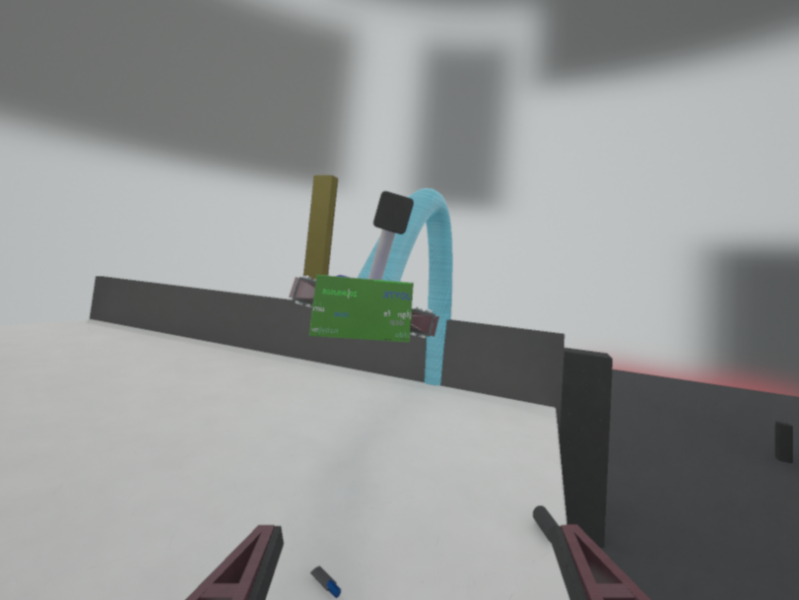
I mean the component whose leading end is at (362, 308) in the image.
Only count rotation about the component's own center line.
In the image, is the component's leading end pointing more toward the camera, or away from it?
Toward

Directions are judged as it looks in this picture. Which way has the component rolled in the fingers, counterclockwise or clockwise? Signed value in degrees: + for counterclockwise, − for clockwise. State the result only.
11
